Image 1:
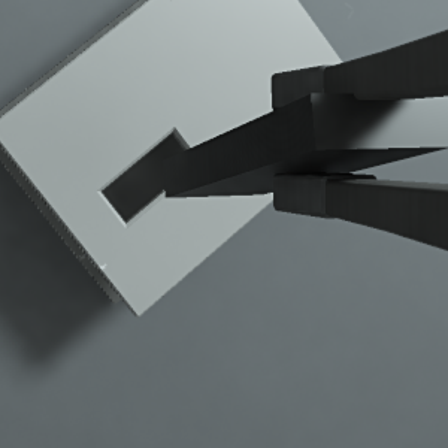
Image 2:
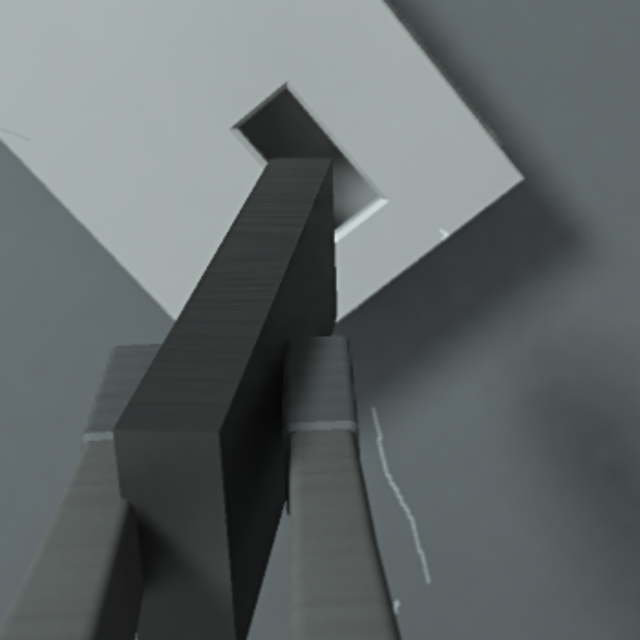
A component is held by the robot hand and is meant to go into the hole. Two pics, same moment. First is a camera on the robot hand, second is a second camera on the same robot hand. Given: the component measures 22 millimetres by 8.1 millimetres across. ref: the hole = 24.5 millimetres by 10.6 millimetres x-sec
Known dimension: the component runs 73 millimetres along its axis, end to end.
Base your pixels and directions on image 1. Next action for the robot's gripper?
Swing the component's tail end 8.3° toward the bottom of the picture, pivoting on its tip. Roll it 37.4° anticlockwise, as seen from its tail end. Shift the component 1 mm toward the bottom of the picture and 1 mm toward the viewer. Then push it straight in.
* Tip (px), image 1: (213, 177)
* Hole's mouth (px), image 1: (150, 177)
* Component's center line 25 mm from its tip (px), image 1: (257, 162)
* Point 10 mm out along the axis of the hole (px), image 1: (162, 178)
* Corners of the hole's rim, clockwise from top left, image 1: (101, 191), (174, 131), (198, 163), (126, 224)
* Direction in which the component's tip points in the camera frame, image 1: [-0.21, 0.14, 0.97]
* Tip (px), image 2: (304, 238)
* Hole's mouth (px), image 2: (310, 165)
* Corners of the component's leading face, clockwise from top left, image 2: (270, 158), (331, 158), (337, 314), (279, 313)
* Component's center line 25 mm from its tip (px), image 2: (274, 312)
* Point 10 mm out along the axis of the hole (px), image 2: (311, 183)
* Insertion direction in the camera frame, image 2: [-0.04, -0.37, 0.93]
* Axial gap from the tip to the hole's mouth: 41 mm
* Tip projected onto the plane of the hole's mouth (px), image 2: (302, 156)
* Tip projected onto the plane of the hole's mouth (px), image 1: (156, 172)

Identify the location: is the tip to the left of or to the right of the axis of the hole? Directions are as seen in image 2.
Left

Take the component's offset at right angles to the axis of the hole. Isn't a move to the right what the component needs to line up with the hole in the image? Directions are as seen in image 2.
Yes
